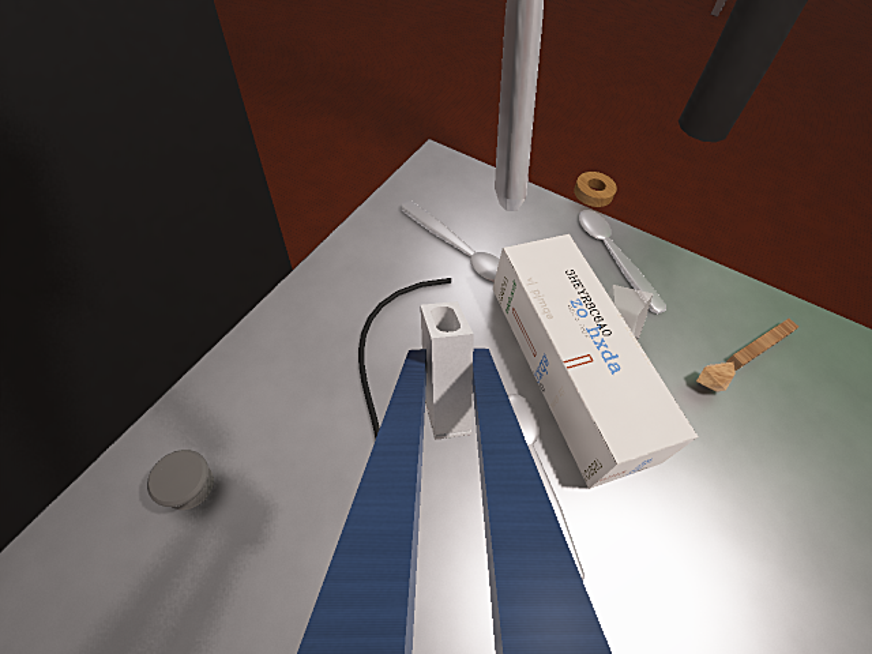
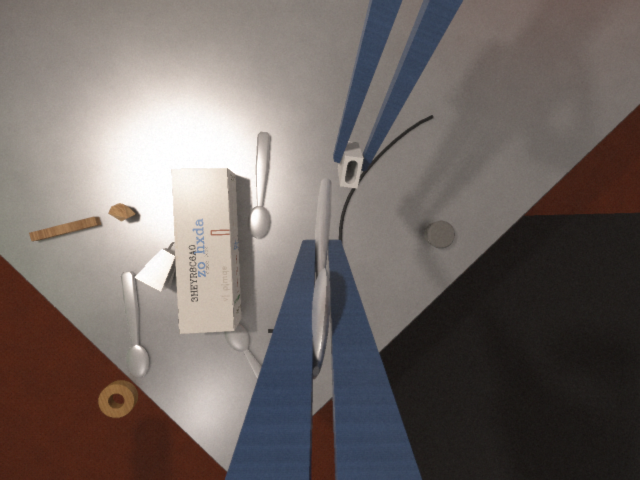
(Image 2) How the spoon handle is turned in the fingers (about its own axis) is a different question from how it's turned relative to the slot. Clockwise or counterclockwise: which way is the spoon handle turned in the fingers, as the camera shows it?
clockwise
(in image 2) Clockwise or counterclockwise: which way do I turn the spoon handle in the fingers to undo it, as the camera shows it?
counterclockwise
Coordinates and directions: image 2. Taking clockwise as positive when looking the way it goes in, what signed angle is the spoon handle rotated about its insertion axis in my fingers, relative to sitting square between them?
10.5°
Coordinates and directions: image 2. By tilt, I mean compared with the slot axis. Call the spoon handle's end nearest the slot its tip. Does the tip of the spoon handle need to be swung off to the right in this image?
No.
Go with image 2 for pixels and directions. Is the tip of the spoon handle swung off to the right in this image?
Yes.
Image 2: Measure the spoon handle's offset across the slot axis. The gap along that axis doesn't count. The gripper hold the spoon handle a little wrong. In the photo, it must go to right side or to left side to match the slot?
Right side
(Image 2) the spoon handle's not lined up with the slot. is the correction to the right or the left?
to the right
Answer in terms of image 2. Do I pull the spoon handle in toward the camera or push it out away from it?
Push it out away from the camera, 4.9 mm.
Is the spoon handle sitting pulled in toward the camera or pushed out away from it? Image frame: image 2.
Pulled in toward the camera, 4.9 mm.
